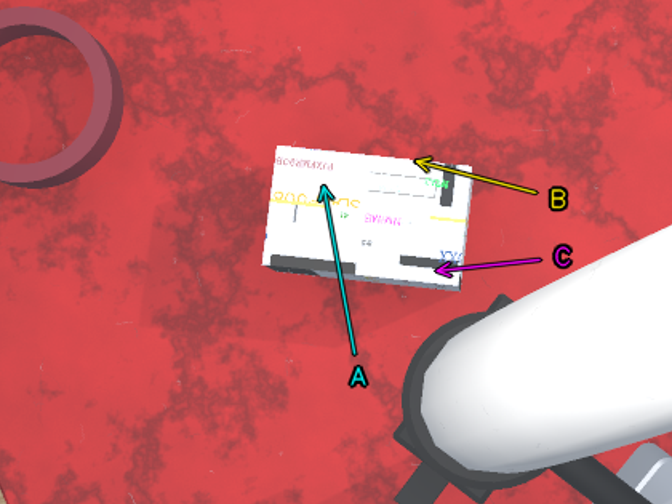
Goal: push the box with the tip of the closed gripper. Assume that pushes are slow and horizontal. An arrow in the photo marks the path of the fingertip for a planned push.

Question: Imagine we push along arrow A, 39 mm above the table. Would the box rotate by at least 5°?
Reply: Yes
